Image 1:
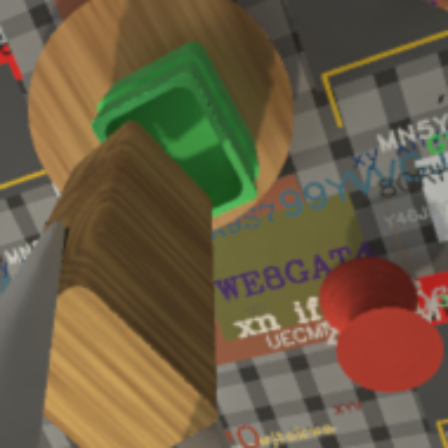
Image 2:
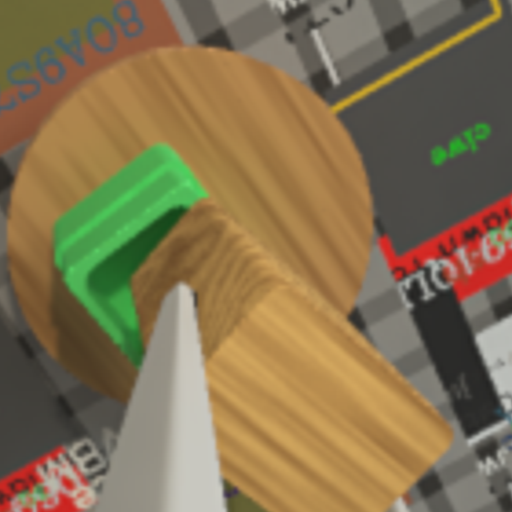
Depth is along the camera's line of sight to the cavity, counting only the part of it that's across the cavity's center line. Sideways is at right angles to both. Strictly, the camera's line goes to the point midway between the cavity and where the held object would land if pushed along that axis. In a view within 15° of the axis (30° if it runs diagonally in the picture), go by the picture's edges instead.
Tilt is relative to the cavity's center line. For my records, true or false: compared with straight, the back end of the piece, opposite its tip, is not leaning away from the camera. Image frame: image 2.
True
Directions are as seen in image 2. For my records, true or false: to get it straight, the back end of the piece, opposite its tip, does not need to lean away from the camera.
False
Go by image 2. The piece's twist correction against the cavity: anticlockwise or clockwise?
The twist correction is clockwise.
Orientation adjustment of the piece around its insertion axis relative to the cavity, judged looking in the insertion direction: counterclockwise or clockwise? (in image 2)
clockwise
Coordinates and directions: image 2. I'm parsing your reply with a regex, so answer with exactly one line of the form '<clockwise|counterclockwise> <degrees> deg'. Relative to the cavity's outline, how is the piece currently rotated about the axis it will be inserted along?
counterclockwise 12 deg
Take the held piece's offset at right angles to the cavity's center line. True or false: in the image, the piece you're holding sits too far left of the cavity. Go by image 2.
False
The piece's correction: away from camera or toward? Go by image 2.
Away from the camera.
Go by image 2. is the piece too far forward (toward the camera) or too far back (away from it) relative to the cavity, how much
too far forward, 2.0 mm
